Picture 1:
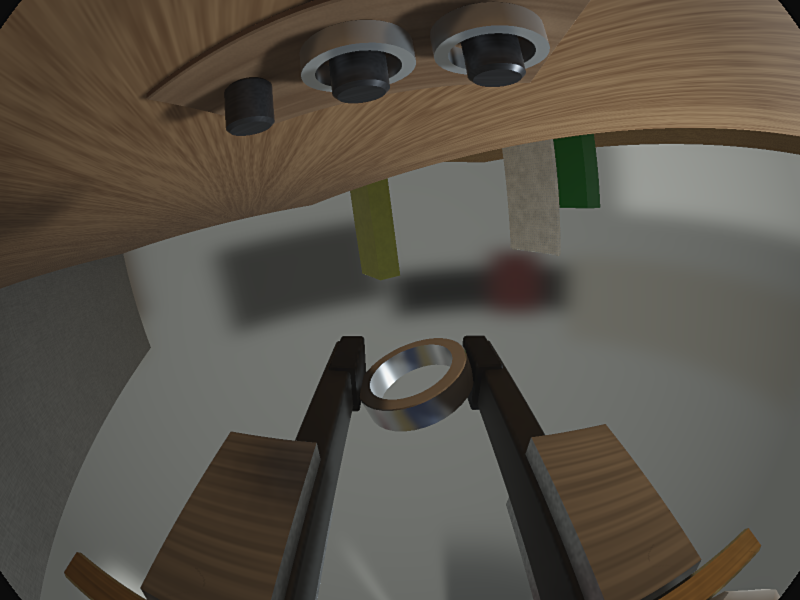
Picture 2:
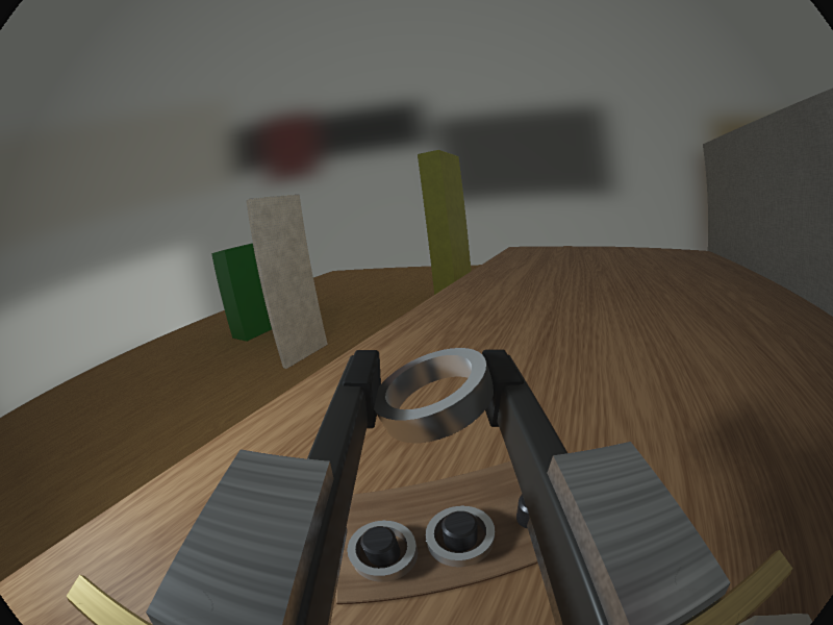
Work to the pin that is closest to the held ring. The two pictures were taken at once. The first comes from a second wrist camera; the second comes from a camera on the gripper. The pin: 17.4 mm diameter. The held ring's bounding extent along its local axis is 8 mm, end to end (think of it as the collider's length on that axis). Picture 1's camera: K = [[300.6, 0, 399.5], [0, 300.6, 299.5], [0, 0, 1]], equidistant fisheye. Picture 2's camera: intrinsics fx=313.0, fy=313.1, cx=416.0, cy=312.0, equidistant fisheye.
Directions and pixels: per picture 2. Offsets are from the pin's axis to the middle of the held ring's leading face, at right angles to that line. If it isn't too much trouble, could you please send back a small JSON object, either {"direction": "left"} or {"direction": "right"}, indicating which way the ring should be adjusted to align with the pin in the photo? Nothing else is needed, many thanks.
{"direction": "right"}
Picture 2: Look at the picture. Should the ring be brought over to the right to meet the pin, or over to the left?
right
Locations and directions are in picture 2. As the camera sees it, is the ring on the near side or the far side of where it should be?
the near side
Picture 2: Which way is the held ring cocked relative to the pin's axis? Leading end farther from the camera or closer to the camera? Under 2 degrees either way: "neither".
neither
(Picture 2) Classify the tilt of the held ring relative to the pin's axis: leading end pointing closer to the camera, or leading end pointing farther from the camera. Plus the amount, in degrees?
0 degrees
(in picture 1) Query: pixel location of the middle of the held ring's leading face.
(410, 369)
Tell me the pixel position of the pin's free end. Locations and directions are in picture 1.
(361, 95)
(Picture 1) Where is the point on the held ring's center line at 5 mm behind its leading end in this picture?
(416, 382)
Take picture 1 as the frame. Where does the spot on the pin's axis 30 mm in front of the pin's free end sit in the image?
(373, 188)
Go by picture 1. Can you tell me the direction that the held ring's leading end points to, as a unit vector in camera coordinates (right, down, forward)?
[-0.38, -0.88, -0.30]
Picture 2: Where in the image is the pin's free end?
(459, 522)
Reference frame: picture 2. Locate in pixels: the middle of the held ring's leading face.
(437, 402)
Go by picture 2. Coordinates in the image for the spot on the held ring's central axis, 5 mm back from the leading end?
(431, 389)
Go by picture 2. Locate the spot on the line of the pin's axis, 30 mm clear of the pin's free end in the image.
(456, 485)
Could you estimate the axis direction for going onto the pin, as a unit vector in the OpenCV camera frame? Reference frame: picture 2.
[0.12, 0.95, 0.30]
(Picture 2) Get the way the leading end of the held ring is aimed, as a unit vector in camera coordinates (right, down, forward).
[0.38, 0.89, 0.27]
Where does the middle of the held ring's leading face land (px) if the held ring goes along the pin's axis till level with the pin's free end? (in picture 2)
(453, 543)
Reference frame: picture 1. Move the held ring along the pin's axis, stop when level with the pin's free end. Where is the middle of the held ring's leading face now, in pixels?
(371, 77)
